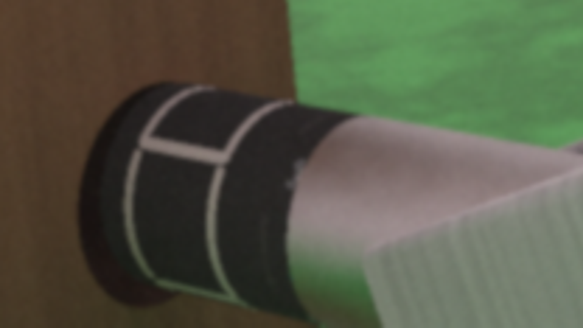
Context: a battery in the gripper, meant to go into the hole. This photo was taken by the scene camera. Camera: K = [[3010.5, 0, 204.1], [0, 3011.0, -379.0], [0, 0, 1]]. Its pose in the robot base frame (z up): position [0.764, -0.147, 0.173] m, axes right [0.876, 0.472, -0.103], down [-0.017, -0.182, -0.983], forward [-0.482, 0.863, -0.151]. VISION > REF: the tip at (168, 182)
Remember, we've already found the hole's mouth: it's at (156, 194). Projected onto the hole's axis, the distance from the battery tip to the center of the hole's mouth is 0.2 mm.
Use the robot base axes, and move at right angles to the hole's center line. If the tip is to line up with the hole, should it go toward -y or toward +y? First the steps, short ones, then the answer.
Move toward the bottom of the picture ≈ 1.4 mm, along [-0.11, -0.43, -0.90]
Move away from the viewer ≈ -1.2 mm, along [0.21, 0.87, -0.44]
y: 1.4 × -0.43 + -1.2 × 0.87 = -1.6 mm
=> -y
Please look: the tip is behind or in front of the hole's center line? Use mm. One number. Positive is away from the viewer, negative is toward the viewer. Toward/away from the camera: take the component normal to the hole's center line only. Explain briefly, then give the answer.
Tip at (168, 182), hole at (156, 194)
Gap along the axis ≈ 0.2 mm
Pushed straight in, it lands at (167, 182)
Its miss has a component of 8.0 px away from the viewer
Scale that way ≈ 6.42 px/mm
Offset = 8.0 / 6.42 = 1.2 mm
=> 1.2
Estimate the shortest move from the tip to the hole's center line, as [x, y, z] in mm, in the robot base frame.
[-0.4, -1.7, -0.7]
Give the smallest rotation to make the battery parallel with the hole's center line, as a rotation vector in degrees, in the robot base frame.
[0, 0, 0]
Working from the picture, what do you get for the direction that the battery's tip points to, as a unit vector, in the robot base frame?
[-0.97, 0.24, 0.00]
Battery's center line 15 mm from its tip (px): (277, 205)
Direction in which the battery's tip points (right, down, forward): [-0.74, -0.03, 0.67]
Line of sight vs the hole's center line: 48 degrees
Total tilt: 0 degrees
